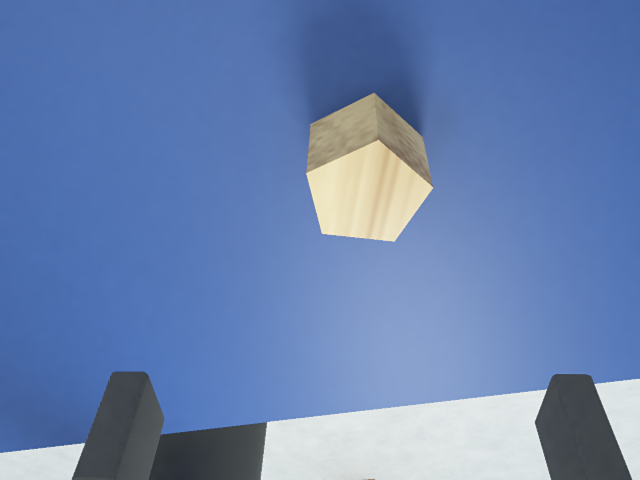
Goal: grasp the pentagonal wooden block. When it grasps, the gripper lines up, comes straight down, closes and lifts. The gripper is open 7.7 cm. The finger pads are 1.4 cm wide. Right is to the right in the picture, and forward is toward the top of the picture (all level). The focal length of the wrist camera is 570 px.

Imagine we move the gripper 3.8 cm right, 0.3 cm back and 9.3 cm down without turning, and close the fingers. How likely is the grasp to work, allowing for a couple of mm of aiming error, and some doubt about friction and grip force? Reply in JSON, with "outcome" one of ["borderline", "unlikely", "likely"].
{"outcome": "unlikely"}

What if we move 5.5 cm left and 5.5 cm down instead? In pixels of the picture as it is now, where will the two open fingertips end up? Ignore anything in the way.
[10, 222] and [285, 220]

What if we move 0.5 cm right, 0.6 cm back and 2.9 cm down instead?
[212, 309] and [526, 309]

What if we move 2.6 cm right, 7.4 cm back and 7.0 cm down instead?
[307, 353] and [512, 354]

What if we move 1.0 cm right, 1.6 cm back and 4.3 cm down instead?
[242, 299] and [522, 299]
